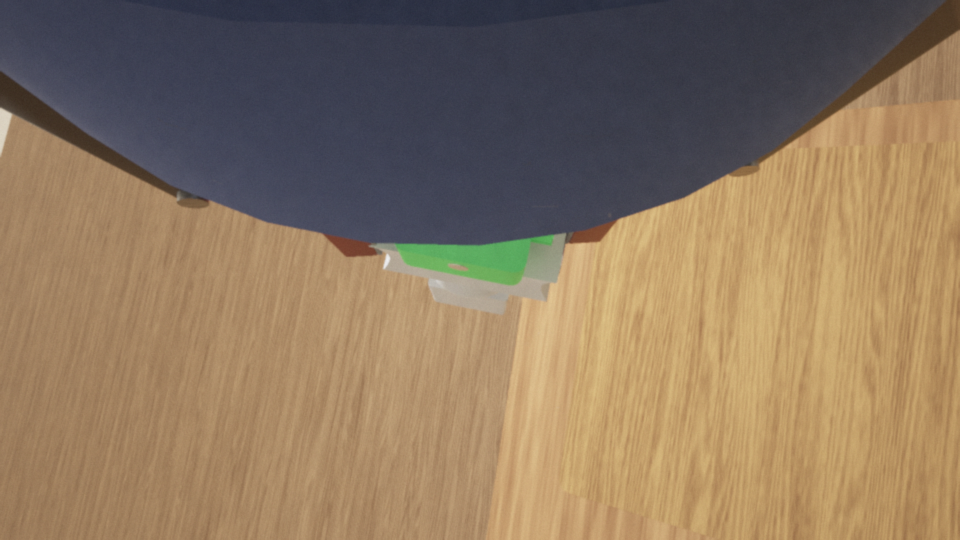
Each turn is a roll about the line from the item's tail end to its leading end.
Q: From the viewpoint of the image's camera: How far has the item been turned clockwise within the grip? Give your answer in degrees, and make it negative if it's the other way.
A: 15

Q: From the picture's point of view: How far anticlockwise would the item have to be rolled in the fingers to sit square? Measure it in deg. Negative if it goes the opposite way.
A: 15
